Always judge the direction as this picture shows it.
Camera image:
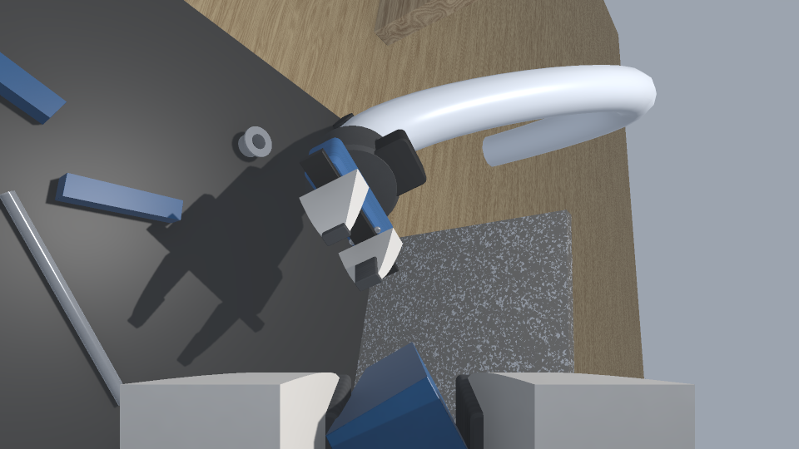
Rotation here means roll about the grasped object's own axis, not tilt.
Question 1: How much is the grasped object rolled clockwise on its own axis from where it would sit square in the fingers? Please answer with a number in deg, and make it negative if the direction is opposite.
-29.1
